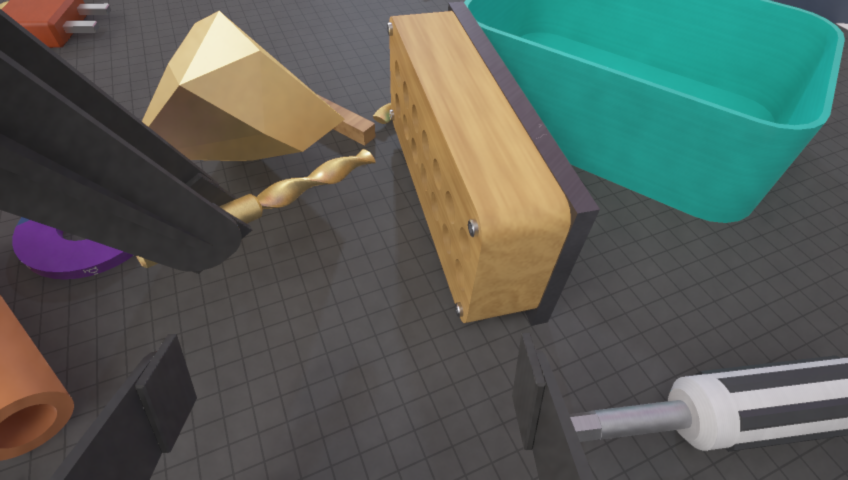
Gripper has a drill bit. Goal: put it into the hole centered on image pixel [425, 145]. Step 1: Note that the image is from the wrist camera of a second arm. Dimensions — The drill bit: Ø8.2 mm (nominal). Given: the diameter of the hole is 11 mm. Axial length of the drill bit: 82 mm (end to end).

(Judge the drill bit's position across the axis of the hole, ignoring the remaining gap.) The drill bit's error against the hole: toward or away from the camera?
Away
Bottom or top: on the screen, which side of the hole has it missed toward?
bottom
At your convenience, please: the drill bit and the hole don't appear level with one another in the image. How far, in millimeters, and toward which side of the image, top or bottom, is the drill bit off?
Toward the bottom, 1.2 mm
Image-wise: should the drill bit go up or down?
Up
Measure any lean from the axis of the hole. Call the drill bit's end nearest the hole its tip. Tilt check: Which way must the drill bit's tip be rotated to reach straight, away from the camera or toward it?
The tip must be rotated 25° toward the camera.
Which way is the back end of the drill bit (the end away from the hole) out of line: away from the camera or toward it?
Toward it
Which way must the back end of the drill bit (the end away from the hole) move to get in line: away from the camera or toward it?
Away from the camera
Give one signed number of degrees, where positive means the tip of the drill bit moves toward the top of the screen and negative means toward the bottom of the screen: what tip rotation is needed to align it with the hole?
-13
